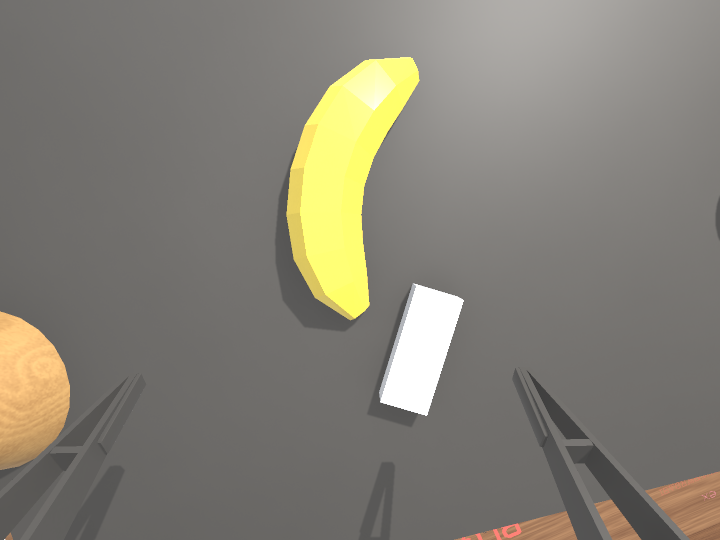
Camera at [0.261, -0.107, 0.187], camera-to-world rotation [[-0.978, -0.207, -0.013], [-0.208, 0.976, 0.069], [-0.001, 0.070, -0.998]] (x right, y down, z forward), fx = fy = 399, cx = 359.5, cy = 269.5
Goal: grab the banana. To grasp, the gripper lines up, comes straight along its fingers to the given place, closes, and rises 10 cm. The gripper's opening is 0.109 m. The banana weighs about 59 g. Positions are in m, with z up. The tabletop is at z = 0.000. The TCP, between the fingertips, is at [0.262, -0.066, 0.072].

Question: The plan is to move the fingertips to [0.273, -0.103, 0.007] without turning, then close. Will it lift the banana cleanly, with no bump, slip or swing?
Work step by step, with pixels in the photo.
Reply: Open fingertips: [210, 246] and [453, 242]
Their height above the table: 0.007 m
Way in: clear.
The fingers overlap it by 0.021 m from their tips.
Width at the pads: 0.031 m
Once gripped, the pads press on it about 10° from head-on.
Weight: about 59 g
Center of mass: [341, 181]
The pads can hold that.
Answer: Yes

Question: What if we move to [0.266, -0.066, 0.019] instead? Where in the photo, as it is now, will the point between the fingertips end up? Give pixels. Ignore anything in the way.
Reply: [329, 332]
